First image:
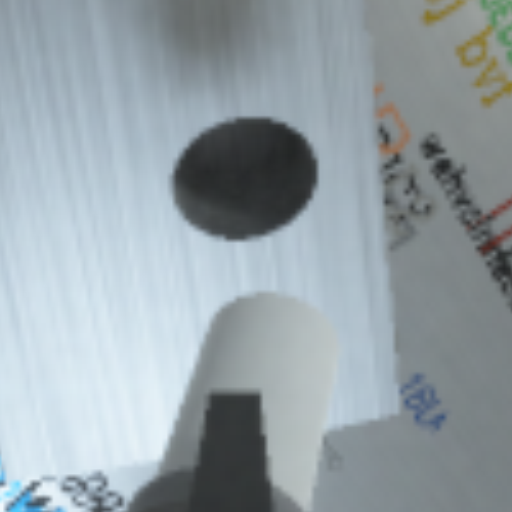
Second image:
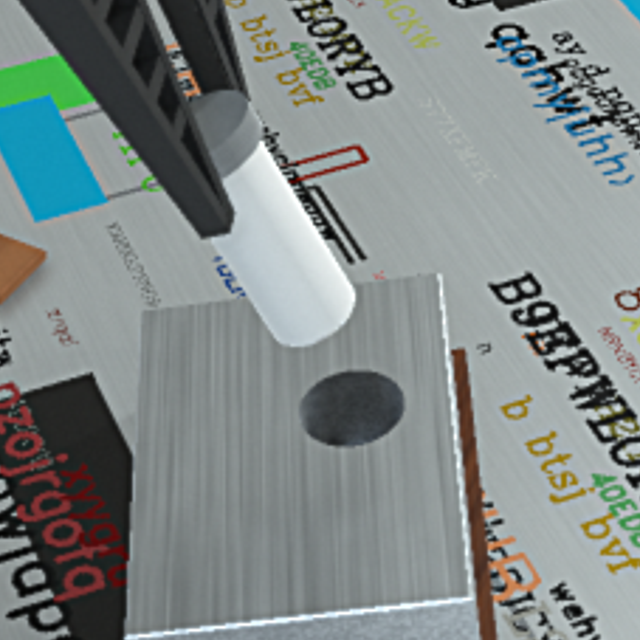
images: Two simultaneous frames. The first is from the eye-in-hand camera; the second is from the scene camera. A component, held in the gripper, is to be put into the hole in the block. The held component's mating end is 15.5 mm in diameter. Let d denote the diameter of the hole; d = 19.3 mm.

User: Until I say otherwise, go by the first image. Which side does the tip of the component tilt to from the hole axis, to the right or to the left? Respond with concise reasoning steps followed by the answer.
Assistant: Tip at (273, 342)
10 mm back along its center line: (260, 389)
If it were straight, that would be at (290, 393)
The difference has a component of 27.2 px to the left
At about 9.12 px/mm, that's 27.2 / 9.12 = 3.0 mm
Its back end leans asin(3.0 / 10) = 17° that way, so its tip points to the right
Final answer: Right
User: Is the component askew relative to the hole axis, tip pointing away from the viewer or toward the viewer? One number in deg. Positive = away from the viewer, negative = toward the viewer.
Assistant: 9
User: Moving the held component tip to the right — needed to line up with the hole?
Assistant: Yes
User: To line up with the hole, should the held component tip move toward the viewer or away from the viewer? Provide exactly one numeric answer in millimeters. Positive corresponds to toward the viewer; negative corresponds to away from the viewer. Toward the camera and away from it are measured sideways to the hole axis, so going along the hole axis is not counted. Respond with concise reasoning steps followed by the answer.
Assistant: The first image: tip at (273, 342), hole at (245, 180)
The second image: tip at (316, 317), hole at (351, 407)
Let g be the gap along the axis, d the offset away from the first image's camera, and s the offset to the right in the first image
s ≈ -3.3 mm
In the first image it looks 19.7 mm out along the axis: 0.54 g + 0.84 d + 0.01 s = 19.7
In the second image it looks 16.1 mm out along the axis: 0.71 g - 0.7 d + 0.04 s = 16.1
Solving: g = 28.2 mm, d = 5.4 mm
Final answer: 5.4
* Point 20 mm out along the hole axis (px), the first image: (275, 262)
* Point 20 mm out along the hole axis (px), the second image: (336, 327)
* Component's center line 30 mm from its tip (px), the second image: (231, 184)
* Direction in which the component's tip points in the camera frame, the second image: [0.46, 0.67, 0.58]
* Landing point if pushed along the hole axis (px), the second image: (339, 432)
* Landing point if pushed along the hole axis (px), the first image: (232, 219)
